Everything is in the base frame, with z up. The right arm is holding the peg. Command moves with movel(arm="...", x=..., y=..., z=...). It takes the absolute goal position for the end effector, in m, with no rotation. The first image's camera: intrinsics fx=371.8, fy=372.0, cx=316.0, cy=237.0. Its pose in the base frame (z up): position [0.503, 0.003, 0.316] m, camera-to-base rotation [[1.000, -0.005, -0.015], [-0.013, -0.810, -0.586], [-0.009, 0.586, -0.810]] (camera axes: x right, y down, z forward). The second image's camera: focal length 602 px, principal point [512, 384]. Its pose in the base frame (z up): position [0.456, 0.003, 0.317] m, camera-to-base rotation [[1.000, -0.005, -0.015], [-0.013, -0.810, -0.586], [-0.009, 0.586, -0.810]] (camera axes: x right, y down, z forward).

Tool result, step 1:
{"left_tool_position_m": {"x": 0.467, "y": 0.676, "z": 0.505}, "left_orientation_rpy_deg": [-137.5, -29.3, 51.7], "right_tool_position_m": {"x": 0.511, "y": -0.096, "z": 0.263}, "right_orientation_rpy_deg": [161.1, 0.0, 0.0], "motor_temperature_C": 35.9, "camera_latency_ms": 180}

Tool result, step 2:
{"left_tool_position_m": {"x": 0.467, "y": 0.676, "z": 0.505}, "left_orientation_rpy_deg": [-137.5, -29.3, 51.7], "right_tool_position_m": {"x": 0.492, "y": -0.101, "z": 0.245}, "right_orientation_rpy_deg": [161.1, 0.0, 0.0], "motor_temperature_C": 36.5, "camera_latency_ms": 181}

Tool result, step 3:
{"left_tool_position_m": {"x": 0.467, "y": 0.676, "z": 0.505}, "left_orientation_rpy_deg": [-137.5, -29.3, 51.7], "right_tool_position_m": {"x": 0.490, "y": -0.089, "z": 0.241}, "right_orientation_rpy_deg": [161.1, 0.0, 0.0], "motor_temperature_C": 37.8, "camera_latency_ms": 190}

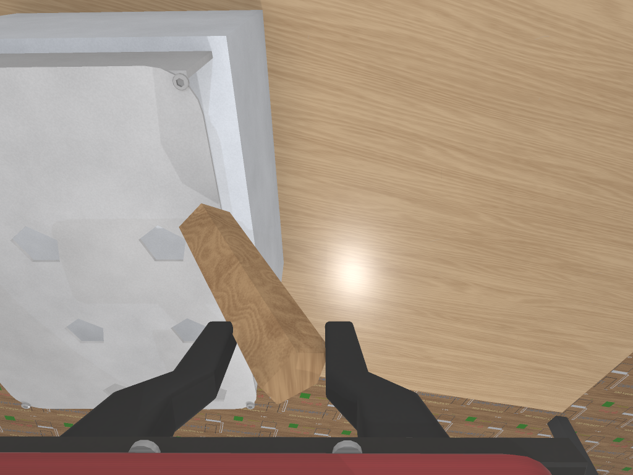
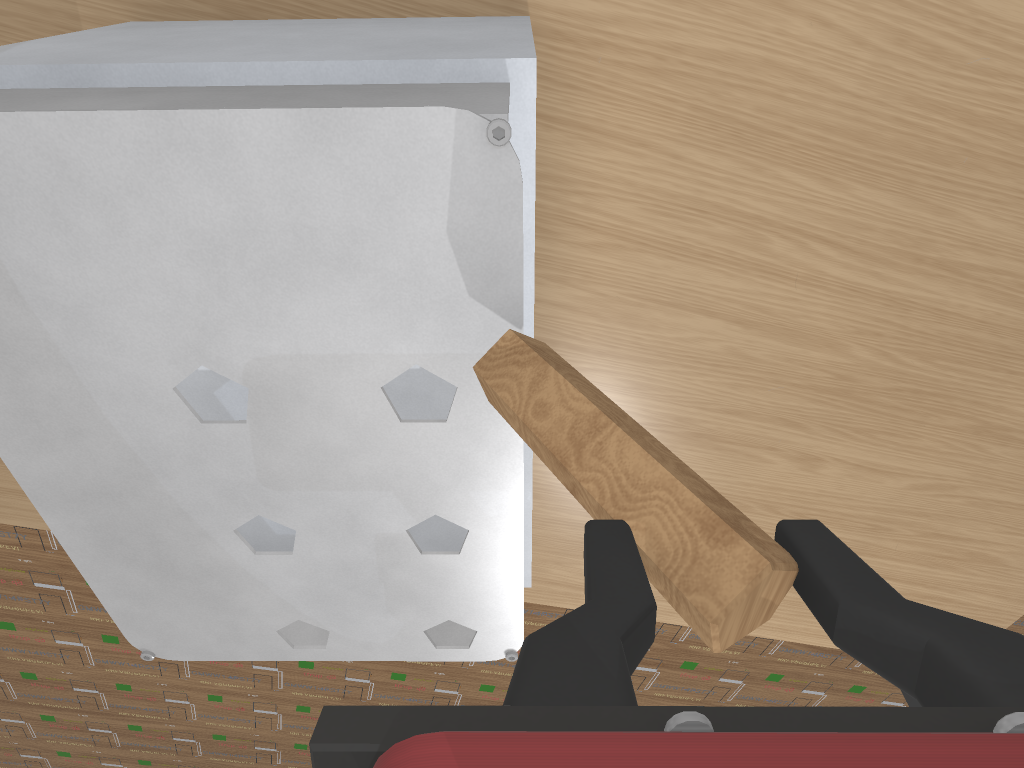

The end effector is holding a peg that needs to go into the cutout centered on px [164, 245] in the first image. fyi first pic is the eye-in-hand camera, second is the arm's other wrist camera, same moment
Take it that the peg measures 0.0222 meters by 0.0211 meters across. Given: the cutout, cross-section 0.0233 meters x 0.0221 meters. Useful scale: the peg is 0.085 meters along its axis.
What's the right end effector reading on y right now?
-0.089 m

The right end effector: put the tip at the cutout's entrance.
movel(arm="right", x=0.463, y=-0.109, z=0.230)
